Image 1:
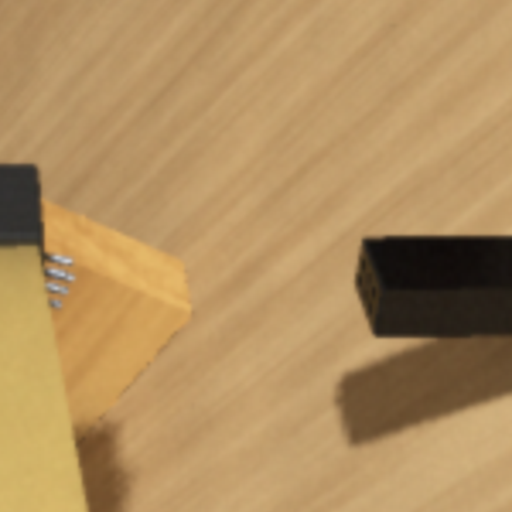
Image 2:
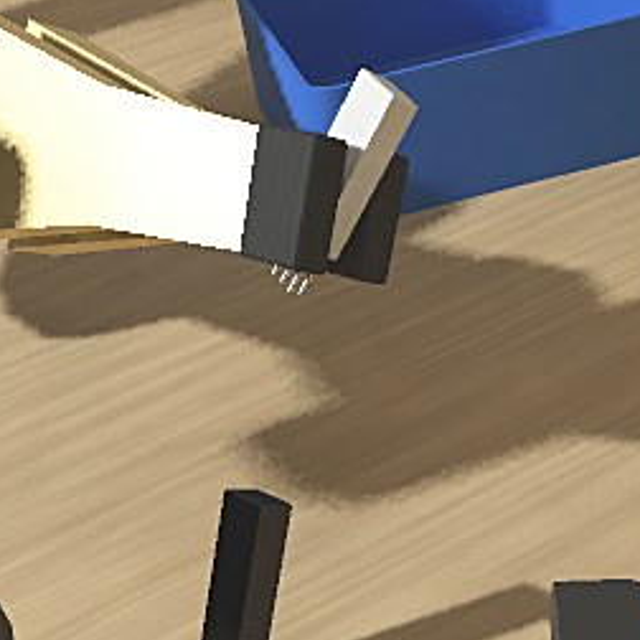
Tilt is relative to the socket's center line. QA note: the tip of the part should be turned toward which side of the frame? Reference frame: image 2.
Right

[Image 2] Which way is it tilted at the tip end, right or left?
left

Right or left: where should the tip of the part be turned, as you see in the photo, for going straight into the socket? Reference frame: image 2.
right

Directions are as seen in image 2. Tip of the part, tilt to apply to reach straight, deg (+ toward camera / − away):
14°

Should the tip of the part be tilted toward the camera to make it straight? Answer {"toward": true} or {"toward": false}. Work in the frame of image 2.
{"toward": true}

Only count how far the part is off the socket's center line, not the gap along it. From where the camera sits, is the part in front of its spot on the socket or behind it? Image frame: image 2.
in front

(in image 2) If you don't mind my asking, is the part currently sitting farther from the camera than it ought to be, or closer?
closer

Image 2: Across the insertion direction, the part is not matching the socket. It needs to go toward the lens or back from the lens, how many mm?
Back from the lens, 0.8 mm.

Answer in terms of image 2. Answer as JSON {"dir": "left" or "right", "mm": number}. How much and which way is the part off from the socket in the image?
{"dir": "left", "mm": 1.0}

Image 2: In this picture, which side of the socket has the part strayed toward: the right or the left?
It has strayed toward the left.
